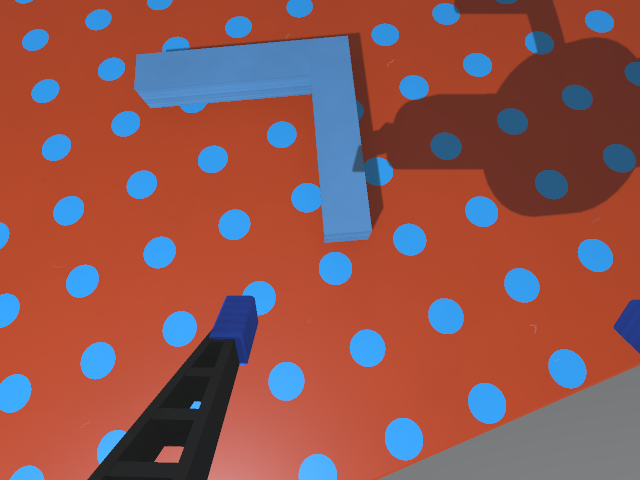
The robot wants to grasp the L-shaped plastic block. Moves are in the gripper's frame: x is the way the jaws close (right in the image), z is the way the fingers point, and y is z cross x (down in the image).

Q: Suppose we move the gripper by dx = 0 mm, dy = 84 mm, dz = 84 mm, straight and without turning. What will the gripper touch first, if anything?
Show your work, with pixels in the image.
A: Path of the gripper's tip: [435, 311] to [375, 316]
Height above the table: 104 mm to -15 mm
After 102 mm, a finger hits the table at [467, 323].
Answer: The table

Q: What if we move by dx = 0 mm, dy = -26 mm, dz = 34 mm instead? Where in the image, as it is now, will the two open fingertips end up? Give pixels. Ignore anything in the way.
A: [268, 183] and [576, 183]

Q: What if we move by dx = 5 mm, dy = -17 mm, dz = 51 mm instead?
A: [289, 188] and [550, 188]

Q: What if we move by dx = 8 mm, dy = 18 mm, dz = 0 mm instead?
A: [288, 351] and [619, 356]

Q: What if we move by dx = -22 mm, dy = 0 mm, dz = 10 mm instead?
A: [193, 286] and [519, 289]

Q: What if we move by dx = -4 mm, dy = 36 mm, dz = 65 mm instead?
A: [282, 274] and [479, 275]
